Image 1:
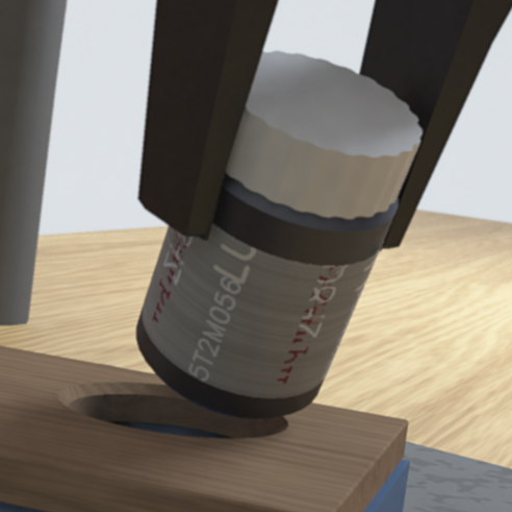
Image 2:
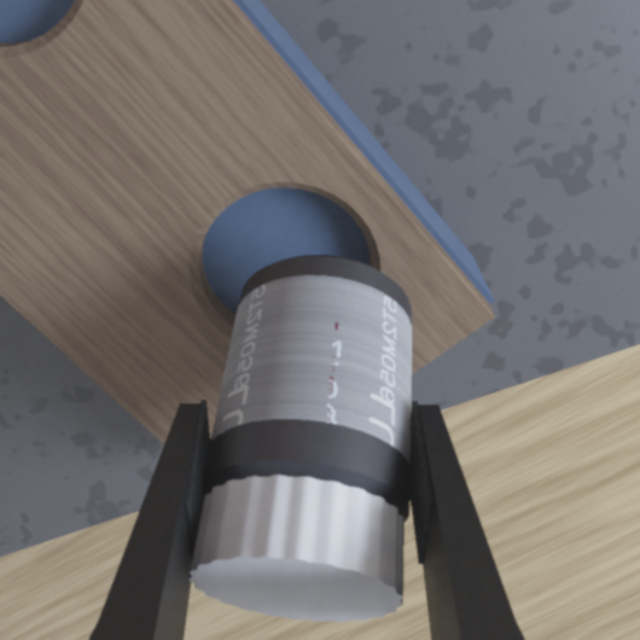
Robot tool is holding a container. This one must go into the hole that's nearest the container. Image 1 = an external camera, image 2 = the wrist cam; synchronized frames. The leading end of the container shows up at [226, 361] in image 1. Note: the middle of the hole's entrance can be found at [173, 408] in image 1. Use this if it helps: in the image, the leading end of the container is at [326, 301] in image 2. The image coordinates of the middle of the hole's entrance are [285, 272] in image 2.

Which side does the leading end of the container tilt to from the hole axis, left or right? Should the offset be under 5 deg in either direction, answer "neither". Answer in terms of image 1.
Left

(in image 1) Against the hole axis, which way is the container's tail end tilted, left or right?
Right

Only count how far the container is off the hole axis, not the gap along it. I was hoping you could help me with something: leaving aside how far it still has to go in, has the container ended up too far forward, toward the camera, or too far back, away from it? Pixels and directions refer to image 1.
back

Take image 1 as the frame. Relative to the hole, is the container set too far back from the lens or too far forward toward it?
Too far back from the lens, 3.6 mm.

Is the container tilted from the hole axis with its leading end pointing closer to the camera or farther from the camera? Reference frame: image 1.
Farther

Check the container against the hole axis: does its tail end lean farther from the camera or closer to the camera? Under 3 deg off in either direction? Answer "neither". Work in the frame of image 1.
Closer
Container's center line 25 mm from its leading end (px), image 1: [266, 254]
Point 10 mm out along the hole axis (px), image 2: [283, 293]
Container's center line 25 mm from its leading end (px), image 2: [314, 408]
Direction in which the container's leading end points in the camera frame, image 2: [0.10, -0.72, 0.69]
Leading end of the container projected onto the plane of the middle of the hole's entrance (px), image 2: [325, 281]
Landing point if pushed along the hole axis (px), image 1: [219, 410]

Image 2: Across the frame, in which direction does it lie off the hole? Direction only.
right

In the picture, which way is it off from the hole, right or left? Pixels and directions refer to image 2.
right
